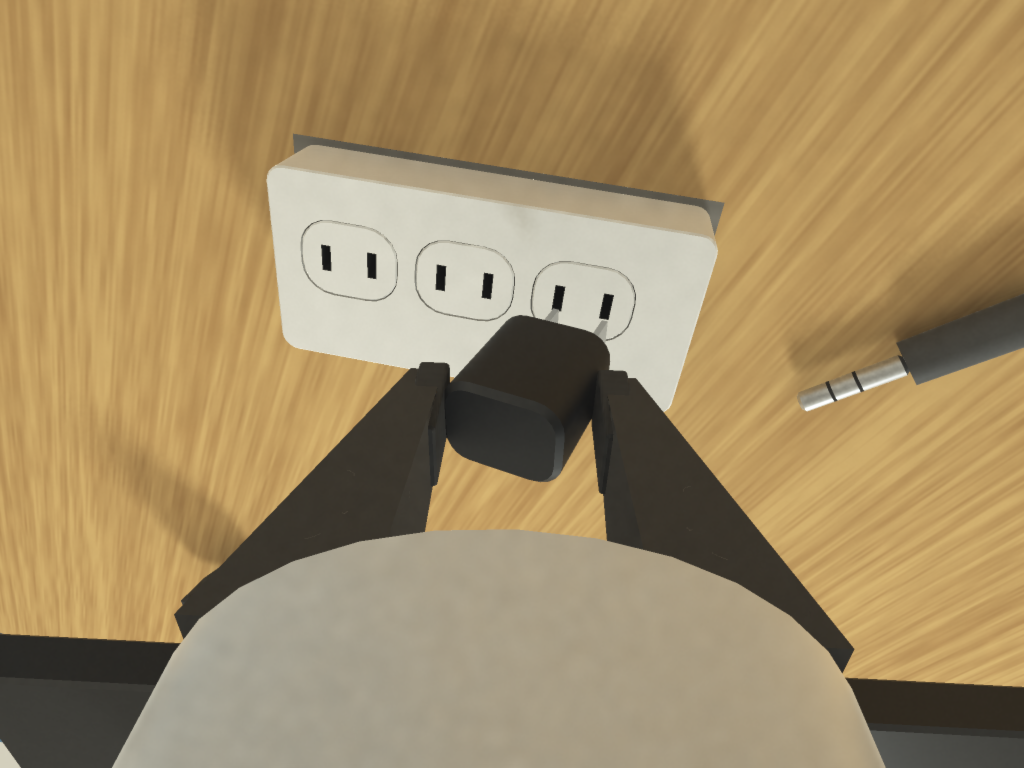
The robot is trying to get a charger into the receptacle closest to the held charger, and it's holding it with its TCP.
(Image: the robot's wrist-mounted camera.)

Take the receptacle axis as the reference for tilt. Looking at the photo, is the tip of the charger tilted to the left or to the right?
To the right.
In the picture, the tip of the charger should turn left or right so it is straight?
left
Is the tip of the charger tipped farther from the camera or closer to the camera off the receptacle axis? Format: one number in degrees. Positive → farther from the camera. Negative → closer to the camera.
-4
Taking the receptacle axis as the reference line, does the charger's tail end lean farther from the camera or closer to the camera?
Farther
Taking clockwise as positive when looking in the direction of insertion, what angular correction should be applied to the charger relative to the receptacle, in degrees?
5°
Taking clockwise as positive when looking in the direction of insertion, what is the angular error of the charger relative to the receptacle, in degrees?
-5°
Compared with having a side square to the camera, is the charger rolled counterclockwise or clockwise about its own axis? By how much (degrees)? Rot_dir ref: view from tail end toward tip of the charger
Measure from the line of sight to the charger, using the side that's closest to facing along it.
Counterclockwise, 26°
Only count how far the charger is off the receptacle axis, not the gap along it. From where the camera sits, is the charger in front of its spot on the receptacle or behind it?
behind
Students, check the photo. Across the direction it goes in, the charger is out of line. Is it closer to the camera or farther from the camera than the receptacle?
Farther
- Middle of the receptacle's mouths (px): (582, 302)
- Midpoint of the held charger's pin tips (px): (579, 325)
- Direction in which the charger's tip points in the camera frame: [0.42, -0.54, 0.73]
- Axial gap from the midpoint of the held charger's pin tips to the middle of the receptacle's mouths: 10.9 mm
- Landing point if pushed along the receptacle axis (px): (583, 305)
